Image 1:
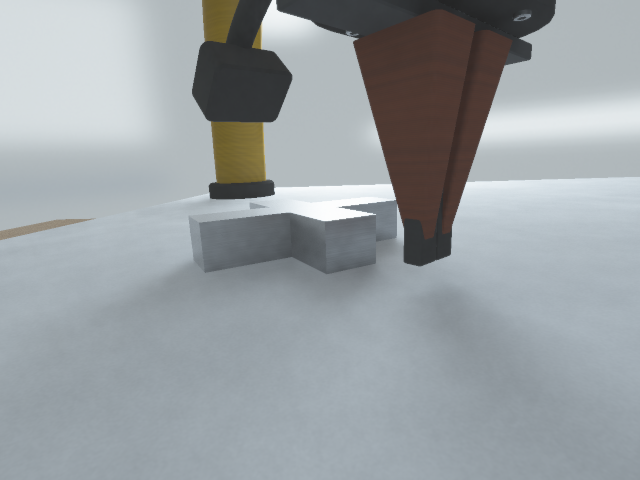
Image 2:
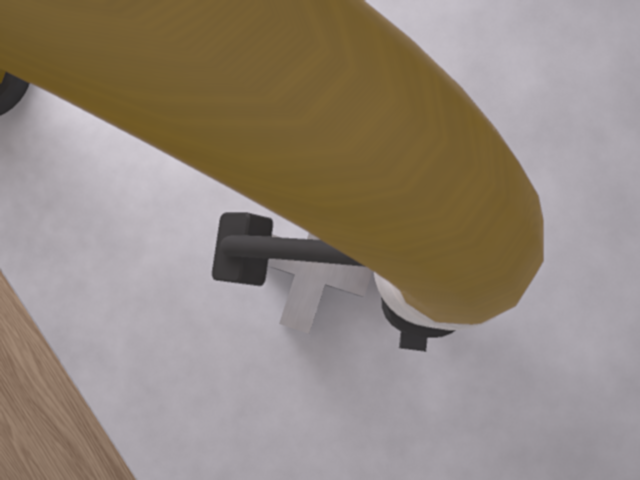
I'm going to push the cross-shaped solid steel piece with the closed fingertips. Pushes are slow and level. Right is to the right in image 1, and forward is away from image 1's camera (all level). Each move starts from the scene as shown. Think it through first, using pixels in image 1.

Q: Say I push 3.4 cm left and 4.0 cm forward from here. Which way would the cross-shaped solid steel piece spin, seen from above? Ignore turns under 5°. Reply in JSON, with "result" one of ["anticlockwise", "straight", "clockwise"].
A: Center of mass: [302, 227]
Path: [427, 259] to [331, 238]
The line of the push goes through the center of mass.
That leaves almost no lever to turn it.
Answer: {"result": "straight"}

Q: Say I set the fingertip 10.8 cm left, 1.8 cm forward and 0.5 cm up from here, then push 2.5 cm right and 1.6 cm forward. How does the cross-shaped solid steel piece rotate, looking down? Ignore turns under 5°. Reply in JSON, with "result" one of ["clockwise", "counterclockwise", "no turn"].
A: Center of mass: [302, 227]
Path: [153, 245] to [223, 234]
The line of the push goes through the center of mass.
That leaves almost no lever to turn it.
Answer: {"result": "no turn"}

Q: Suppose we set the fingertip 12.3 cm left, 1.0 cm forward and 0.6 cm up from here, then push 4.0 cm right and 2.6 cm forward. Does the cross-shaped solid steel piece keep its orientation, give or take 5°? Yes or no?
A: Center of mass: [302, 227]
Path: [104, 247] to [225, 230]
Looking along the push, its line passes 0.1 cm left of the center of mass.
That leaves almost no lever to turn it.
Answer: Yes

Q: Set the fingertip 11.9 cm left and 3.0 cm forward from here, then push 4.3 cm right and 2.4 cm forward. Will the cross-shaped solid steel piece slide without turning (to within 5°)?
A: Center of mass: [302, 227]
Path: [142, 251] to [248, 236]
Looking along the push, its line passes 1.1 cm left of the center of mass.
Pushing on the left turns it clockwise.
Answer: No

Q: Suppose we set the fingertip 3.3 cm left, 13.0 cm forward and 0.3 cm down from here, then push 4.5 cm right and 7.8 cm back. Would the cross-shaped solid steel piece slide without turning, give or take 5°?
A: Center of mass: [302, 227]
Path: [328, 216] to [420, 236]
Looking along the push, its line passes 4.9 cm left of the center of mass.
Pushing on the left turns it clockwise.
Answer: No.

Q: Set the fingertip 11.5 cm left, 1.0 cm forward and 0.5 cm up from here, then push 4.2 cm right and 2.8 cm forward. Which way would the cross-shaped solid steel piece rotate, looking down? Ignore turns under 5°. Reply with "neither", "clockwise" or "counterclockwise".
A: Center of mass: [302, 227]
Path: [126, 250] to [247, 232]
Looking along the push, its line passes 0.2 cm right of the center of mass.
That leaves almost no lever to turn it.
Answer: neither

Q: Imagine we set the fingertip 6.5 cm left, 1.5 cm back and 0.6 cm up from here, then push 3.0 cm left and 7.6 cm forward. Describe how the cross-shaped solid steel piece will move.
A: Center of mass: [302, 227]
Path: [238, 261] to [214, 223]
Looking along the push, its line passes 4.2 cm left of the center of mass.
Pushing on the left turns it clockwise.
Answer: It slides, and turns clockwise by about 40° (seen from above).

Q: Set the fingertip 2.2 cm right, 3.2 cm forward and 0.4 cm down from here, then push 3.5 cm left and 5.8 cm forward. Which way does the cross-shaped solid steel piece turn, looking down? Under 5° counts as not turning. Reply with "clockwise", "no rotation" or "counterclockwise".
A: Center of mass: [302, 227]
Path: [455, 245] to [362, 225]
Looking along the push, its line passes 4.7 cm right of the center of mass.
Pushing on the right turns it counterclockwise.
Answer: counterclockwise
